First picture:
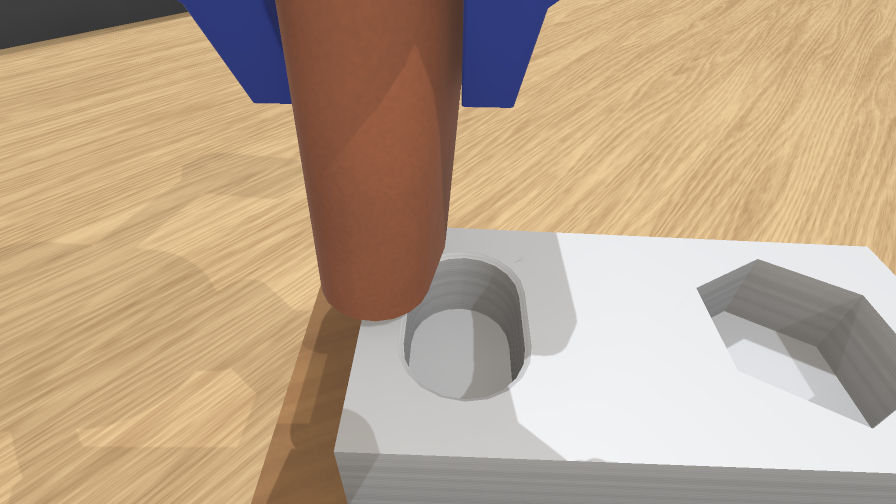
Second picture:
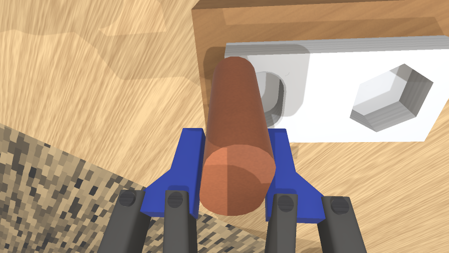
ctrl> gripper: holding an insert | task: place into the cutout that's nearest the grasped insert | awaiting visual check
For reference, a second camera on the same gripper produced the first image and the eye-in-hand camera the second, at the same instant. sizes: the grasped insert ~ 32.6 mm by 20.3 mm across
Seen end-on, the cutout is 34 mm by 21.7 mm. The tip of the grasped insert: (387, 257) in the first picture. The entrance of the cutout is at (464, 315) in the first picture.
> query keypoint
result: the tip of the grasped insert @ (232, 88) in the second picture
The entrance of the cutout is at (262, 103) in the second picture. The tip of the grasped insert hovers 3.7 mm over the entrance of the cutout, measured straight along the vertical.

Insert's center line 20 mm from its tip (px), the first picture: (386, 172)
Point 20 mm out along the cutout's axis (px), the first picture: (472, 231)
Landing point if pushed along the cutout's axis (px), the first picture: (388, 270)
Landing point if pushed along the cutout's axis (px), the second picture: (232, 85)
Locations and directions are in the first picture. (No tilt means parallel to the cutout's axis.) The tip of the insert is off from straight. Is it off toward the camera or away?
away
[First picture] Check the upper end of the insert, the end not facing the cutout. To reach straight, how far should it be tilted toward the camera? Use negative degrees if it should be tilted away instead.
-2°
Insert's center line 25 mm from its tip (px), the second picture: (233, 117)
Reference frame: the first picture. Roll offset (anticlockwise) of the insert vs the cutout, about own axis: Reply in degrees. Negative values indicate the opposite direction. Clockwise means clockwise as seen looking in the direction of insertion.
-12
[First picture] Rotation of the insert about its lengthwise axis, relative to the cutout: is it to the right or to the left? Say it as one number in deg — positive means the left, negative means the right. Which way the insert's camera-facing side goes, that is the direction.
+12
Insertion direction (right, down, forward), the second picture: [0.04, -0.59, 0.80]
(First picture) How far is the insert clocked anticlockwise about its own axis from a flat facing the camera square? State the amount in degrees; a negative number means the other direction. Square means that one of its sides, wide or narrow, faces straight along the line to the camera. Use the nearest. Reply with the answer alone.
-20
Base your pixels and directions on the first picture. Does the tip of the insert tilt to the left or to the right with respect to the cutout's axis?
Left
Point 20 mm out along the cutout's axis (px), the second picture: (265, 125)
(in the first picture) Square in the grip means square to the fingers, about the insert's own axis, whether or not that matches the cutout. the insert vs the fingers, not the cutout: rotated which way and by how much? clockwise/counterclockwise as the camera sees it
clockwise, 12°
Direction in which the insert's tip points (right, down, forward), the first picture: [-0.09, 0.71, 0.69]
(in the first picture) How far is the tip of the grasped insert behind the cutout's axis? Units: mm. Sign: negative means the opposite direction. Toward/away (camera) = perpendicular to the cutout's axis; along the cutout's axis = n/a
+12
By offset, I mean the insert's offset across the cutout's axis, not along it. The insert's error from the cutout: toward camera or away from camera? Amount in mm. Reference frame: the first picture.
Away from camera, 12 mm.
